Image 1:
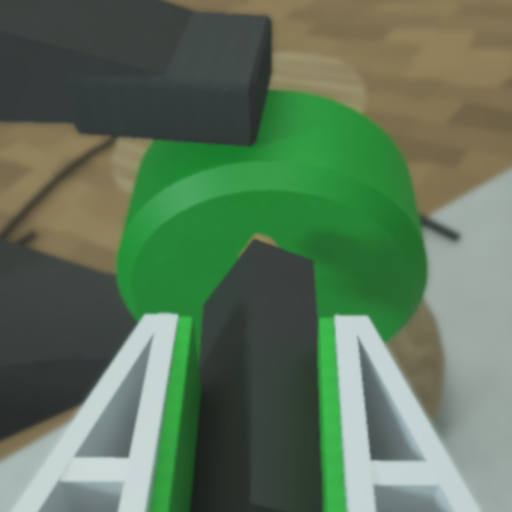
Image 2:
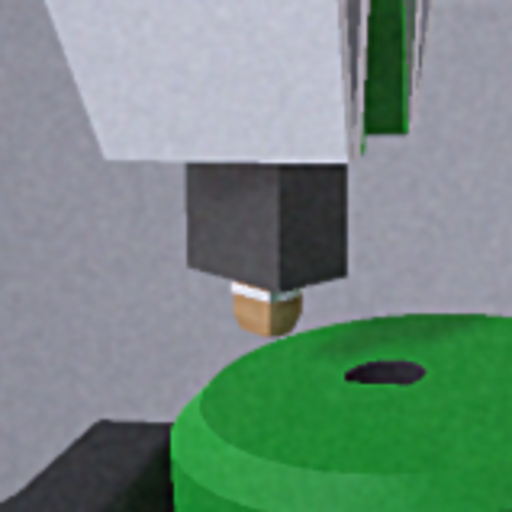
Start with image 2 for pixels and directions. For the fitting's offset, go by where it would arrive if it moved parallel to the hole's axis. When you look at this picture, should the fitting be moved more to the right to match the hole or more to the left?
right

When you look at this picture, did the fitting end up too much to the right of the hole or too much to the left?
left

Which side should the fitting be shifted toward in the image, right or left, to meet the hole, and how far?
Right, 9.0 mm

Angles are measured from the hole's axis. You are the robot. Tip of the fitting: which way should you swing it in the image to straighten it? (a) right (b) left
a

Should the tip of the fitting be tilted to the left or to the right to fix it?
The tip should be tilted to the right.
